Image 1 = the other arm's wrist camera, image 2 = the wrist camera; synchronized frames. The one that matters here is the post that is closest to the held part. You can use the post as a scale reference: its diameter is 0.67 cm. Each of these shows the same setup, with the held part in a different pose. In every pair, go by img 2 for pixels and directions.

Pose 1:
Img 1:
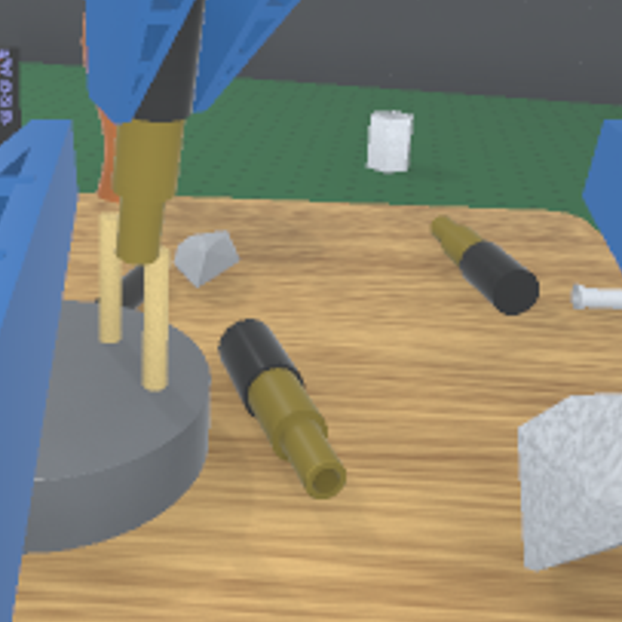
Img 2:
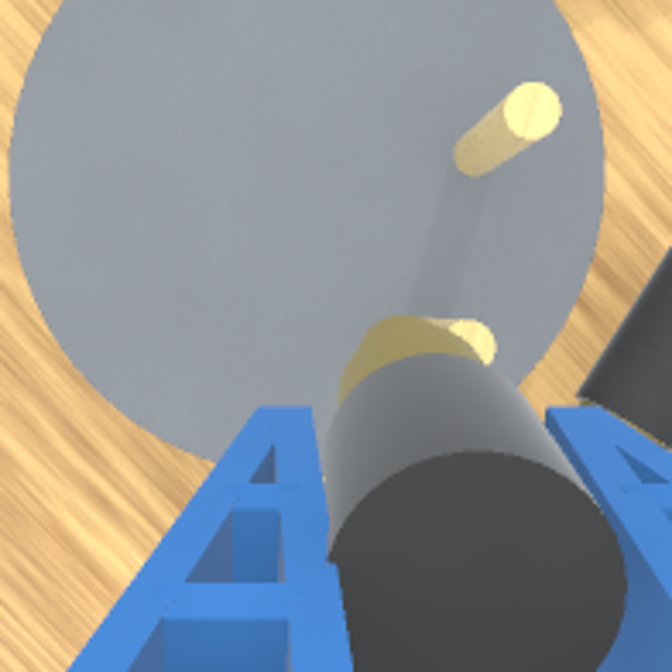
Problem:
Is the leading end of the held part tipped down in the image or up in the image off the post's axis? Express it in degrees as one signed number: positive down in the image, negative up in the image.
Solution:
-9.8
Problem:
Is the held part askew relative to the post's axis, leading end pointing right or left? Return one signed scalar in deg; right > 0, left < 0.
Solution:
2.5
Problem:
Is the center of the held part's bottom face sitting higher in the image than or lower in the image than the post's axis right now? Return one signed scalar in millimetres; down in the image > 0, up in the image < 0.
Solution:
1.5
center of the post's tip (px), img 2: x=467, y=347
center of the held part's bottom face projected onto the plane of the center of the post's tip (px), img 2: x=401, y=359

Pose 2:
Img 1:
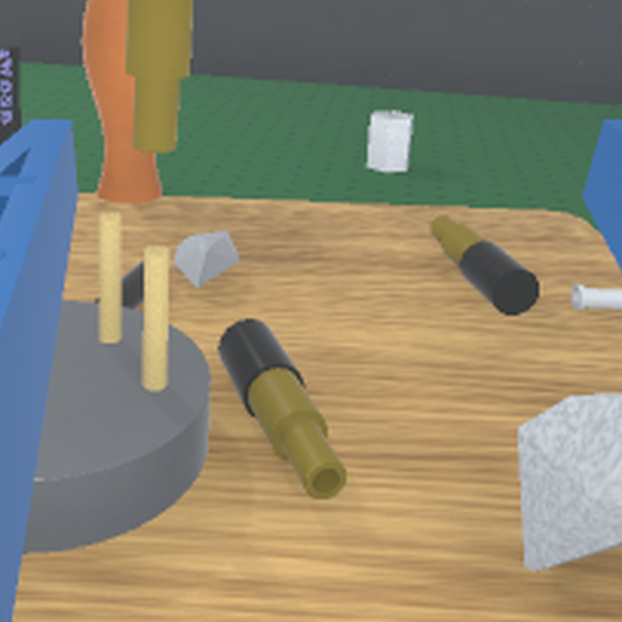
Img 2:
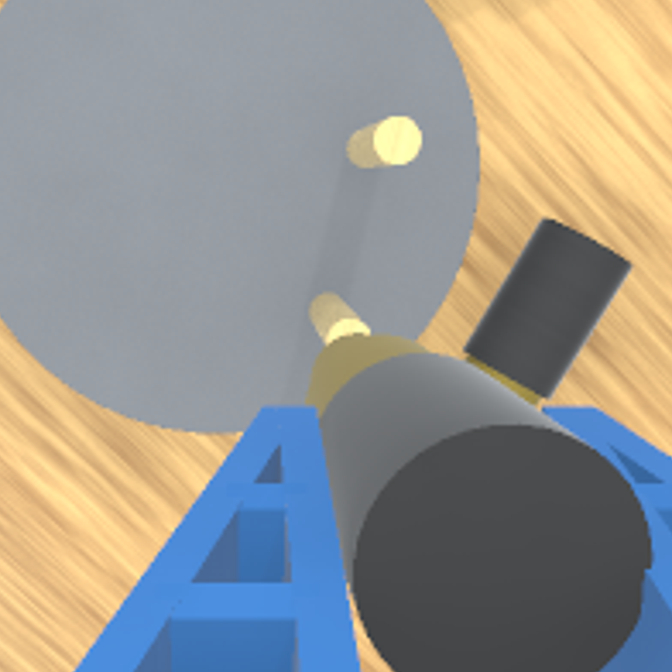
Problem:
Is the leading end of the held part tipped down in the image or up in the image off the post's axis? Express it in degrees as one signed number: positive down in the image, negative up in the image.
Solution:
-0.4
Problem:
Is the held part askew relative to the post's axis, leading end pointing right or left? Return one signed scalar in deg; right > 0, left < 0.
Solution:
-1.6
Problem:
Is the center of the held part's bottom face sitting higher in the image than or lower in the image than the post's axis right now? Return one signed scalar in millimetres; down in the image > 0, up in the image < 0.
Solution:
0.6
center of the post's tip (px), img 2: x=349, y=341
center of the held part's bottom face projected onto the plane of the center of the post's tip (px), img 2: x=335, y=345
